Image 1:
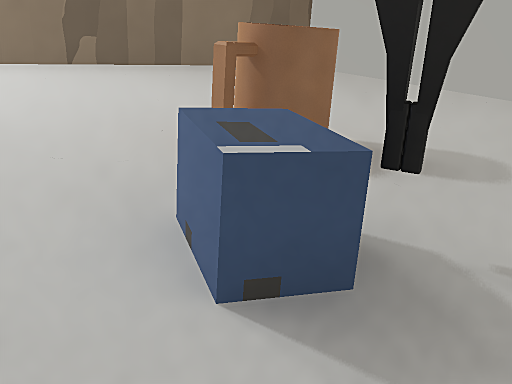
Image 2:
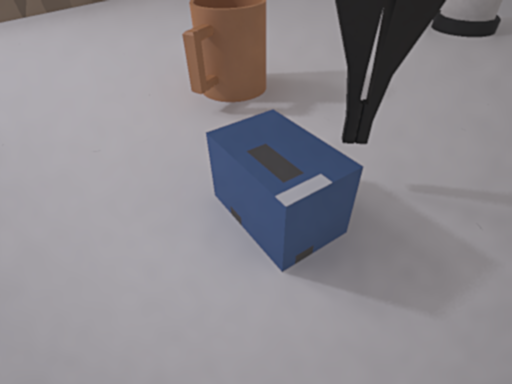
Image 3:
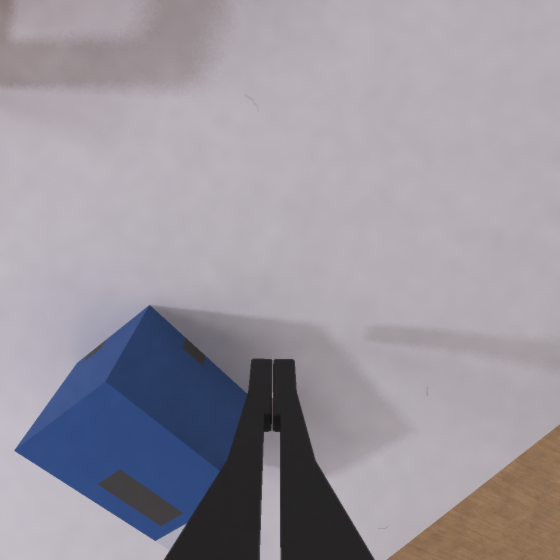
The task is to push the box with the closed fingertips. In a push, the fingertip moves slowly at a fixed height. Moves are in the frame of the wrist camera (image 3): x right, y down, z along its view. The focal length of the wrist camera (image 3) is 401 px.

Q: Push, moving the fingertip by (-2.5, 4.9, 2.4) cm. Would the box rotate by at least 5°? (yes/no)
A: yes

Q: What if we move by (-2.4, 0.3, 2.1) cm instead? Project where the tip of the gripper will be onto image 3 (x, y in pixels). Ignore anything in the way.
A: (216, 363)

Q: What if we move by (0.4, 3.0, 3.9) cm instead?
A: (283, 412)
